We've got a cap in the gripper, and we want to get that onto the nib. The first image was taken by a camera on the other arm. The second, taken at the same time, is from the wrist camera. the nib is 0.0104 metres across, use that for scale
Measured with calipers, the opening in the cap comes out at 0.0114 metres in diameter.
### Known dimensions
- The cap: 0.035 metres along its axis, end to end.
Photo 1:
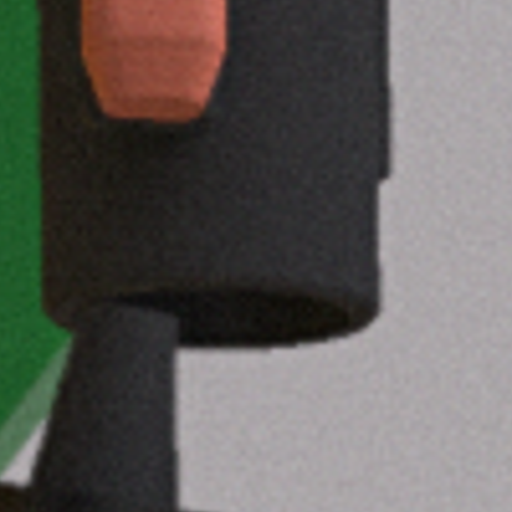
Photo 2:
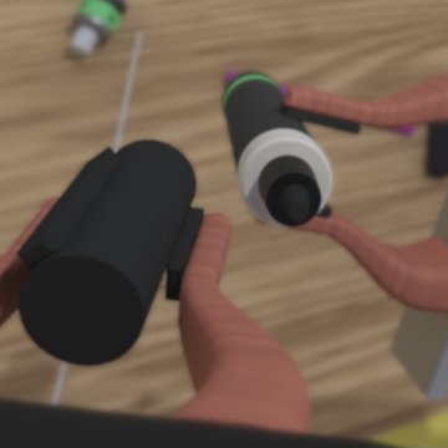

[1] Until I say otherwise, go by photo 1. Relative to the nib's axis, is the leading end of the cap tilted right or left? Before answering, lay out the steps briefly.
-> Leading end at [212, 318]
10 mm back along its center line: [208, 79]
If it were straight, that would be at [248, 75]
The difference has a component of 38.3 px left
At about 24.57 px/mm, that's 38.3 / 24.57 = 1.6 mm
Its tail end leans asin(1.6 / 10) = 9° that way, so its leading end points right
Answer: Right
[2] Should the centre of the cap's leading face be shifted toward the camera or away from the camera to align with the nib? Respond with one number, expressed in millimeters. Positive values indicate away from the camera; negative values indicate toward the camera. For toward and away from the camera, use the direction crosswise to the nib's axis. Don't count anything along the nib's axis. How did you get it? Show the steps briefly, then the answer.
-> Photo 1: leading end at [212, 318], nib at [129, 309]
Photo 2: leading end at [151, 181], nib at [299, 212]
Let g be the gap along the axis, d the offset away from photo 1's camera, and s the offset to the right in photo 1
s ≈ 3.1 mm
In photo 1 it looks 0.2 mm out along the axis: 1.0 g - 0.06 d = 0.2
In photo 2 it looks -18.8 mm across the axis (right is positive): -0.86 d + 0.5 s = -18.8
Solving: g = 1.6 mm, d = 23.7 mm
Answer: -23.7
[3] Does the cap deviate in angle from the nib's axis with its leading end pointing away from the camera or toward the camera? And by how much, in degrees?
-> Toward, 9°
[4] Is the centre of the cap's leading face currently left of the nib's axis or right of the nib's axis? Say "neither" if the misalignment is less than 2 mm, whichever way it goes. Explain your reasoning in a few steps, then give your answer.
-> Leading end at [212, 318], nib at [129, 309]
Gap along the axis ≈ 1.6 mm
Pushed straight on, it lands at [207, 357]
Its miss has a component of 82.8 px right
Scale that way ≈ 26.9 px/mm
Offset = 82.8 / 26.9 = 3.1 mm
Answer: Right
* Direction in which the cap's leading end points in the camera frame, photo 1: [0.02, 1.00, -0.04]
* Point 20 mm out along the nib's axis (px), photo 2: [319, 259]
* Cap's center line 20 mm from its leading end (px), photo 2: [116, 245]
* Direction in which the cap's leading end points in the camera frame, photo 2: [0.04, -0.29, 0.95]
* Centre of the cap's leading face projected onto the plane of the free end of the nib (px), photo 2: [151, 178]
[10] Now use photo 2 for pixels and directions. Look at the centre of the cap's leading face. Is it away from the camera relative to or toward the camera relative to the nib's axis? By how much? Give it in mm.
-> Toward, 9.3 mm
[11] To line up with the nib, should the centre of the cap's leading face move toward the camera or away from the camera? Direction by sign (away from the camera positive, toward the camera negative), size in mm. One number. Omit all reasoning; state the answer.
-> 9.3
